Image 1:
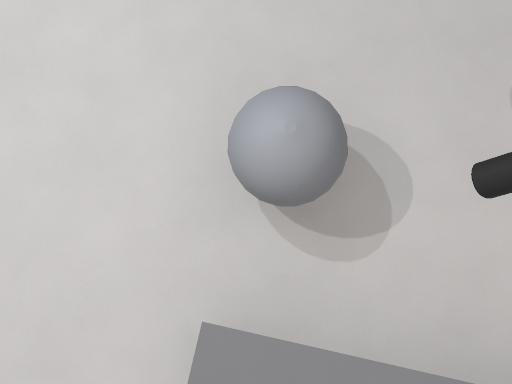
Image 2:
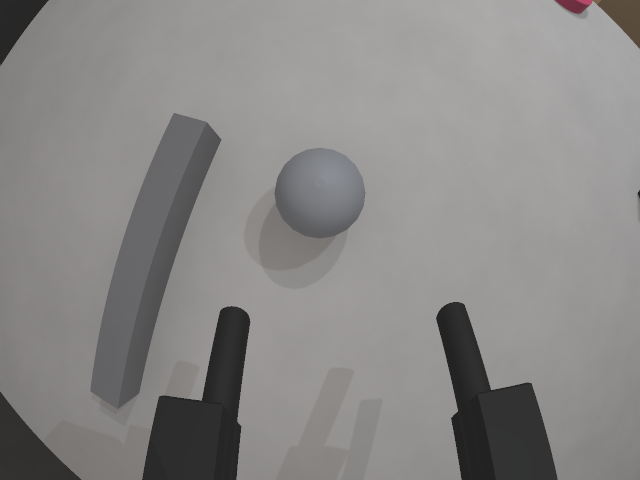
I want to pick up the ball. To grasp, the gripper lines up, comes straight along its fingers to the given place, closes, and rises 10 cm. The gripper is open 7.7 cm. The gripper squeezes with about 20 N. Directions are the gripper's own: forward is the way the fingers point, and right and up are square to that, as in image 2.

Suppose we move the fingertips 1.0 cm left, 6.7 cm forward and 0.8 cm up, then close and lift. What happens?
It's held firmly, and lifts cleanly.

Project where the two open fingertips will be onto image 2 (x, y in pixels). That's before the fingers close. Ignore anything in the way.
[248, 203] and [391, 202]

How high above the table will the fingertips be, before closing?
2.6 cm
